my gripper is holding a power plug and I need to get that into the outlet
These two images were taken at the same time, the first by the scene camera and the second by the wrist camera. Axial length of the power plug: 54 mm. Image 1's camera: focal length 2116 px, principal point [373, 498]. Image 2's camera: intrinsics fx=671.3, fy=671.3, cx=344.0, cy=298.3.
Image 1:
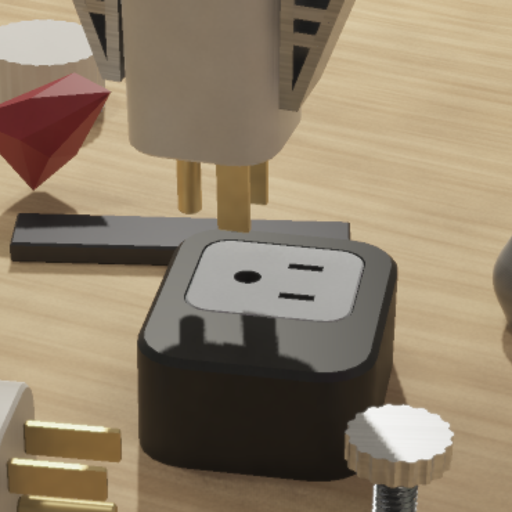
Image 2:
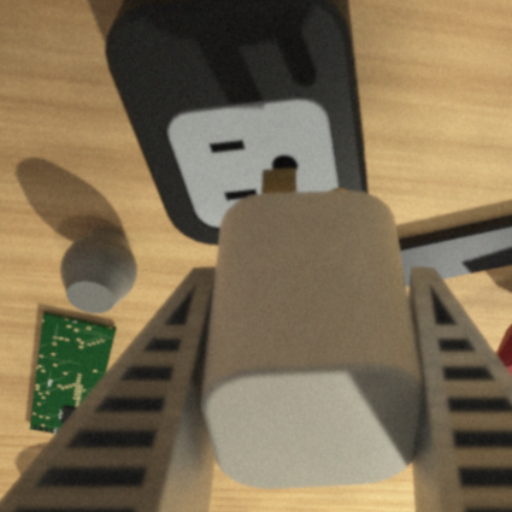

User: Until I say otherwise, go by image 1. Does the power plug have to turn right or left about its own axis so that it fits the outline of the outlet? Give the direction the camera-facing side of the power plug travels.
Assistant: Right
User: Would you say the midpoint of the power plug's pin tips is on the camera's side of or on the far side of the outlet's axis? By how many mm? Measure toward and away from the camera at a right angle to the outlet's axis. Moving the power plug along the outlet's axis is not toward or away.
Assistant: Camera's side, 0.5 mm
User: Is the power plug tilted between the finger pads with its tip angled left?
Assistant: No
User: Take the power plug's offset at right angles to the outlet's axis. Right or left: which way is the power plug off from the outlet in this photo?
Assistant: It's off to the left.
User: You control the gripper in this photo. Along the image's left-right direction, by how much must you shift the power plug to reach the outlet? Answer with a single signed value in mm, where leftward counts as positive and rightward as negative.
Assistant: -11.6 mm
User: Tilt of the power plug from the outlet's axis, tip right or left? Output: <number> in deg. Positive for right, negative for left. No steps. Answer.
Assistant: 1.7
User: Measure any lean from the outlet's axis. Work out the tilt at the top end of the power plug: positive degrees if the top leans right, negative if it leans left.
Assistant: -1.7°
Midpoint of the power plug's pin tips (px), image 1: [218, 213]
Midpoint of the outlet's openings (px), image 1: [276, 279]
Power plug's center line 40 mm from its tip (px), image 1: [213, 20]
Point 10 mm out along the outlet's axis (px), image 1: [277, 235]
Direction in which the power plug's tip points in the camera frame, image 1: [-0.02, 0.83, 0.56]
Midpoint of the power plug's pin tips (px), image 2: [308, 197]
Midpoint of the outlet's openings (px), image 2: [257, 168]
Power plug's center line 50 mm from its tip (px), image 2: [314, 411]
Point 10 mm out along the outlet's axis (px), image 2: [254, 197]
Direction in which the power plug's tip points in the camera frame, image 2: [-0.06, -0.73, 0.69]
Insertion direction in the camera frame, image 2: [-0.03, -0.73, 0.68]
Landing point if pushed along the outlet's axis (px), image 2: [308, 153]
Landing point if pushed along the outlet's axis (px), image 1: [218, 279]
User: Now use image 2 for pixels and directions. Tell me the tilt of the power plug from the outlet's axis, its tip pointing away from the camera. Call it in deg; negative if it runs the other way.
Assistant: 0.4
